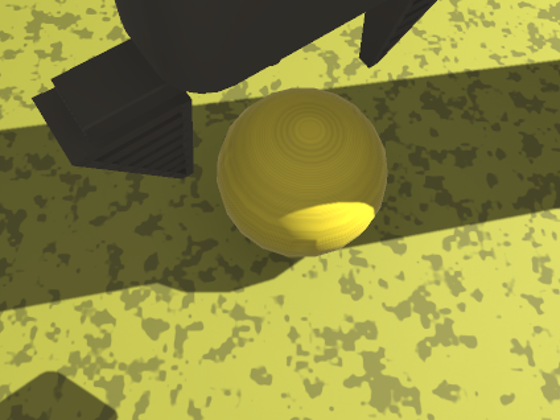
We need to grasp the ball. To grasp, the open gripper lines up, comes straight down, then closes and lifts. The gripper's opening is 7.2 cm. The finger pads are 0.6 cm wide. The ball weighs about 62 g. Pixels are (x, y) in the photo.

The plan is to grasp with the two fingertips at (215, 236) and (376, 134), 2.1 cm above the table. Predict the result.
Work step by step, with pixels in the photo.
Way in: clear.
The fingers overlap it by 3.7 cm from their tips.
Width at the pads: 5.7 cm
Once gripped, the pads press on it head-on.
Weight: about 62 g
Center of mass: (300, 173), 0.3 cm horizontally from the middle of where it's gripped
The pads can hold that.
Answer: It's held firmly, and lifts cleanly.
